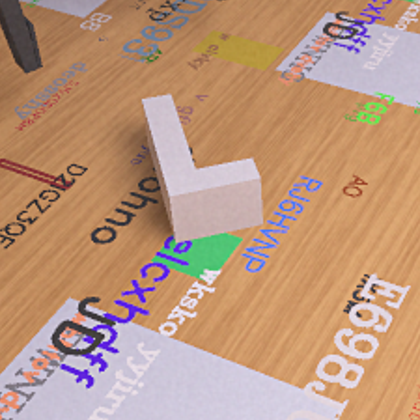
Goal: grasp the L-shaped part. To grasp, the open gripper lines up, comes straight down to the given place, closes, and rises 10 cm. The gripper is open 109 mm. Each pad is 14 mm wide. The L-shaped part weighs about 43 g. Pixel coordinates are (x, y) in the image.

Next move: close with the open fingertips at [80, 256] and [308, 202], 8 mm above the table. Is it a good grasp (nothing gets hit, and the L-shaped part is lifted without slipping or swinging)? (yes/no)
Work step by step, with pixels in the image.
Way in: clear.
The fingers overlap it by 22 mm from their tips.
Width at the pads: 43 mm
Once gripped, the pads press on it about 5° from head-on.
Weight: about 43 g
Center of mass: [187, 173], 31 mm horizontally from the middle of where it's gripped
The pads can hold that.
Answer: yes
